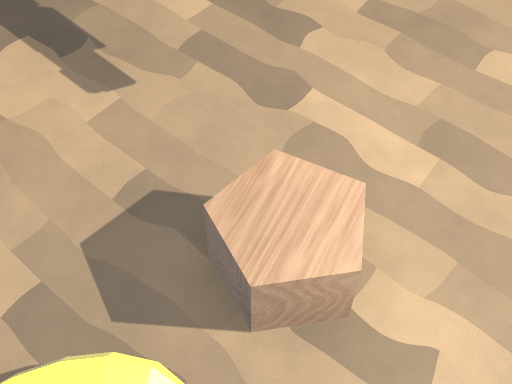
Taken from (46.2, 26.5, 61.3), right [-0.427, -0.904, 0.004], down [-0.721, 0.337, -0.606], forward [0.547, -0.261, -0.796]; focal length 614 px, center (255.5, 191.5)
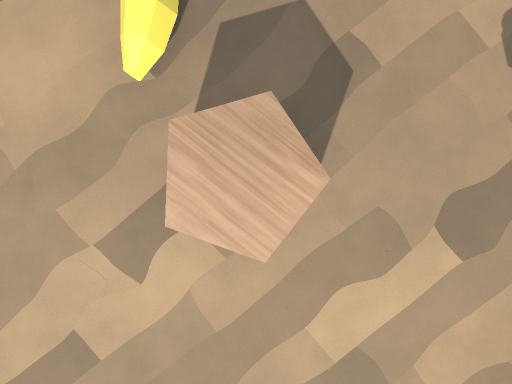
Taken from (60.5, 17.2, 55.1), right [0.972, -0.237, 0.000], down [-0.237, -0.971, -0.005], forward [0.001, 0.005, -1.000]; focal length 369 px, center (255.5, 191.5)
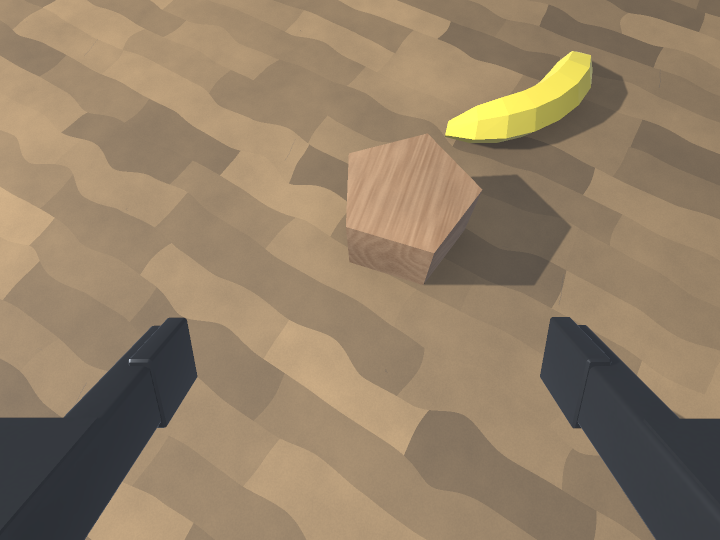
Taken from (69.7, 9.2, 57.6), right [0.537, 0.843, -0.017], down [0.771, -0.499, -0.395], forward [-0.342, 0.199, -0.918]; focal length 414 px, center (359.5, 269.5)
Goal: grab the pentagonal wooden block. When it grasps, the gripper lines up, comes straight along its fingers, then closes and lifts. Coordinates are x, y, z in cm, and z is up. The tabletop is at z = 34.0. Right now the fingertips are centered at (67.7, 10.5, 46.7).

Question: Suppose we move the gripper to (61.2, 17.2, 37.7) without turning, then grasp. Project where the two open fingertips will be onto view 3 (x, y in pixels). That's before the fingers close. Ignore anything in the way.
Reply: (321, 220) and (491, 219)

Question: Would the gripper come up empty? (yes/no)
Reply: no

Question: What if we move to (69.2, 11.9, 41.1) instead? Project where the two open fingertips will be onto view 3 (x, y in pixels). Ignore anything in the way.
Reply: (297, 393) and (540, 393)

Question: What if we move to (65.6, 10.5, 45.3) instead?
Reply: (183, 303) and (481, 302)

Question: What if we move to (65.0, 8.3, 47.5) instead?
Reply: (58, 300) and (417, 299)
